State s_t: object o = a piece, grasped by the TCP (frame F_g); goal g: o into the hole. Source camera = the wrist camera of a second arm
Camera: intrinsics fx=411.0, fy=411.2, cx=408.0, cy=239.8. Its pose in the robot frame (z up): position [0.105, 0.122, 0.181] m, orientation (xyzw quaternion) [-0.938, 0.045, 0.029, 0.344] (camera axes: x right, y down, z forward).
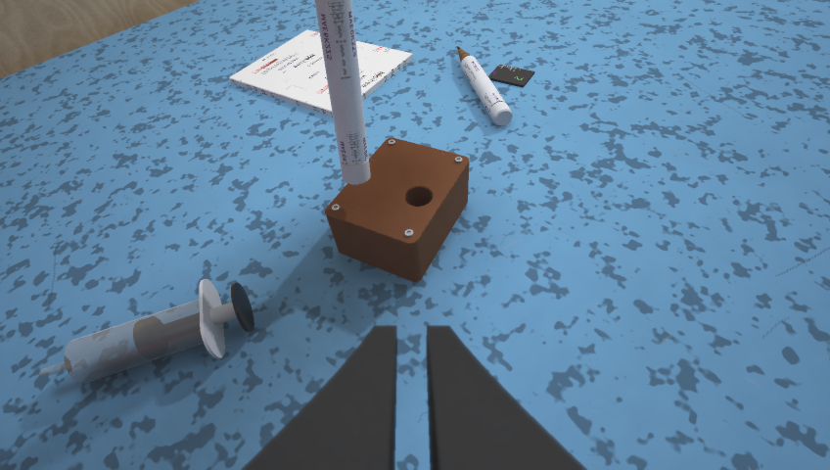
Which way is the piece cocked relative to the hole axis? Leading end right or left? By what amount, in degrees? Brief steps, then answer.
Leading end at (356, 178)
50 mm back along its center line: (343, 75)
If it were straight, that would be at (334, 86)
The difference has a component of 8.8 px right
At about 2.4 px/mm, that's 8.8 / 2.4 = 3.7 mm
Its top leans asin(3.7 / 50) = 4° that way, so its leading end points left
So: Left, 4 degrees
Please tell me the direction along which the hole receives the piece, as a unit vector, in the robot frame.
[0.00, 0.00, -1.00]
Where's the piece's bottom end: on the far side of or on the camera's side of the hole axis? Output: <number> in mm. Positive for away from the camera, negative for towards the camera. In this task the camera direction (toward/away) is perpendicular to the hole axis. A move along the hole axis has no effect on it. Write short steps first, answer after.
Leading end at (356, 178), hole at (418, 195)
Gap along the axis ≈ 14.1 mm
Pushed straight in, it lands at (361, 199)
Its miss has a component of 6.0 px away from the camera
Scale that way ≈ 1.32 px/mm
Offset = 6.0 / 1.32 = 4.5 mm
So: 4.5
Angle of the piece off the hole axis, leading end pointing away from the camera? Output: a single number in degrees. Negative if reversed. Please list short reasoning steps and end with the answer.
Leading end at (356, 178)
50 mm back along its center line: (343, 75)
If it were straight, that would be at (334, 86)
The difference has a component of 11.6 px away from the camera
At about 1.2 px/mm, that's 11.6 / 1.2 = 9.7 mm
Its top leans asin(9.7 / 50) = 11° that way, so its leading end points towards the camera
So: -11
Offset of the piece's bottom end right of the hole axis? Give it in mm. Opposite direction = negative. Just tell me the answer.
-29.6
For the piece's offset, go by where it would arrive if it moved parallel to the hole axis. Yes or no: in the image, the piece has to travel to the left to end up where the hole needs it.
No
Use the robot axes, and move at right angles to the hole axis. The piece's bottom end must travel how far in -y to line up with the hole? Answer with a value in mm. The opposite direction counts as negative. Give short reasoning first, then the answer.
Move right ≈ 29.6 mm, along [1.00, 0.08, 0.00]
Move away from the camera ≈ -4.5 mm, along [-0.08, 1.00, 0.00]
y: 29.6 × 0.08 + -4.5 × 1.0 = -2.1 mm
So: 2.1
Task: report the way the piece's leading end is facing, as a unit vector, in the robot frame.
[-0.06, -0.20, -0.98]
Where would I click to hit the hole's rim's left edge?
(404, 198)
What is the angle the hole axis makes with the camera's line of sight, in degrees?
46 degrees
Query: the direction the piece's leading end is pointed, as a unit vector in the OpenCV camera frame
[0.04, 0.79, 0.62]
